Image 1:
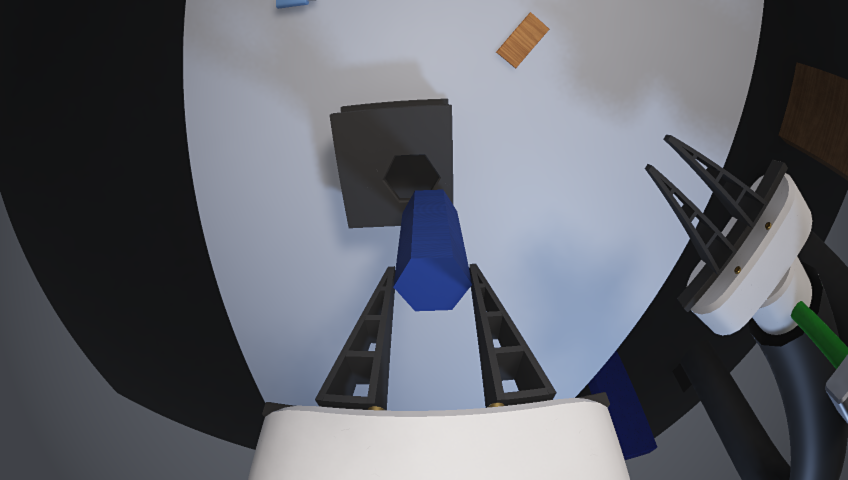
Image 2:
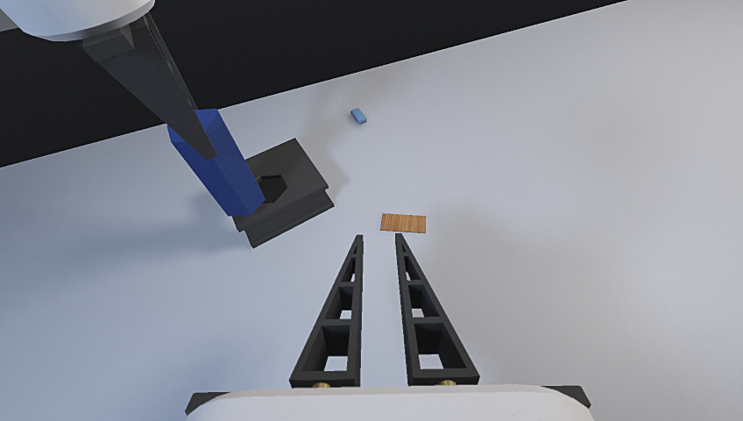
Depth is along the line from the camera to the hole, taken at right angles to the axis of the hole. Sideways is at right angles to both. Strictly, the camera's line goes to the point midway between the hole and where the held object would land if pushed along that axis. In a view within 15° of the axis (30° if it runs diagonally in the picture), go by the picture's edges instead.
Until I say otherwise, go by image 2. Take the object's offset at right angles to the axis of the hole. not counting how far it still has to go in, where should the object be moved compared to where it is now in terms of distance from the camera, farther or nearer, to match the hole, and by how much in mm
farther, 9.9 mm
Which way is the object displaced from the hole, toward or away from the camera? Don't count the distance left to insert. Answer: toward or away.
toward
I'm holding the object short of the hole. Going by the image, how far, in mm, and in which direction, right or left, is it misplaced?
21.9 mm, left
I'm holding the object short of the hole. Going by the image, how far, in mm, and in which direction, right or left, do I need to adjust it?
21.9 mm, right
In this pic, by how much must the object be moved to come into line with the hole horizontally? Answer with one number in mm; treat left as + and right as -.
-21.9 mm
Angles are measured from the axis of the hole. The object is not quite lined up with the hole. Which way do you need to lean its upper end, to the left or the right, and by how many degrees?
To the left, 2°
